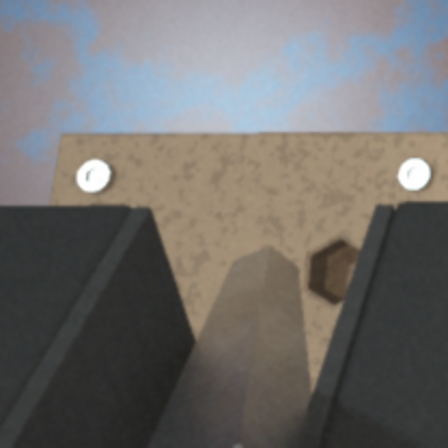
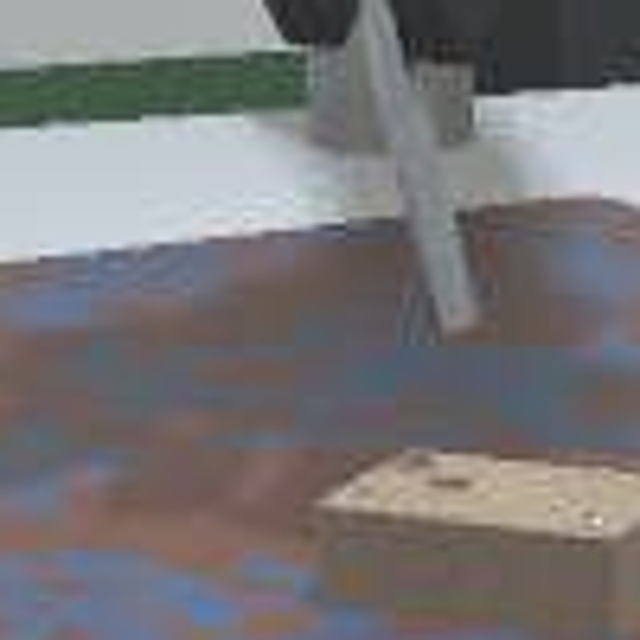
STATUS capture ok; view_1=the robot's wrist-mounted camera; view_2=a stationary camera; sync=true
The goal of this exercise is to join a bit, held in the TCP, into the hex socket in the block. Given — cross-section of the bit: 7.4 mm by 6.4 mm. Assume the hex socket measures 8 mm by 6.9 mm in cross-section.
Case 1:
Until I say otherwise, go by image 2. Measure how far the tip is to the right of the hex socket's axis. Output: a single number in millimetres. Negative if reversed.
+1.9
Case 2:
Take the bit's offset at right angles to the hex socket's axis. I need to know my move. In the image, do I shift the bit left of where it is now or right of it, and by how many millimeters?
Left of it, 1.9 mm
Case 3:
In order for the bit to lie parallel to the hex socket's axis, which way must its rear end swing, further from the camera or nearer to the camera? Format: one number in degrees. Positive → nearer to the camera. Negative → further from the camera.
+13
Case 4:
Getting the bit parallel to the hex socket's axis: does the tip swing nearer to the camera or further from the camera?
further
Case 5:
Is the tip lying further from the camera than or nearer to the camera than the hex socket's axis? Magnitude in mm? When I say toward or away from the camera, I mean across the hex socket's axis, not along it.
0.2 mm further
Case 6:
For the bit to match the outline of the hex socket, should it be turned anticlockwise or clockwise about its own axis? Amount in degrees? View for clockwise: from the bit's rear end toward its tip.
7° anticlockwise
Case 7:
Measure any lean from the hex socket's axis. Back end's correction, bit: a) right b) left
a
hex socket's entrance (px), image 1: [336, 271]
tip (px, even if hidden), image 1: [262, 281]
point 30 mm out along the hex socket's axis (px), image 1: [261, 270]
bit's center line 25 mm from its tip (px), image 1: [256, 316]
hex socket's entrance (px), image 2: [448, 482]
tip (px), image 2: [456, 330]
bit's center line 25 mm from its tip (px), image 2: [419, 173]
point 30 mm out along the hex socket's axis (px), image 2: [443, 295]
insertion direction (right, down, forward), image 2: [0.01, 0.97, 0.24]
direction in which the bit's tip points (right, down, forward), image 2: [0.23, 0.97, 0.03]
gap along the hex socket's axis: 24.3 mm
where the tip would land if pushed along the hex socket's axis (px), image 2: [460, 481]
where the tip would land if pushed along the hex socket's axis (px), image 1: [323, 280]
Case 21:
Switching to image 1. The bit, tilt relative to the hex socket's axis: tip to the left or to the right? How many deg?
16° left
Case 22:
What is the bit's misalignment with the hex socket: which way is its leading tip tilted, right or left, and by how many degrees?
Left, 16 degrees
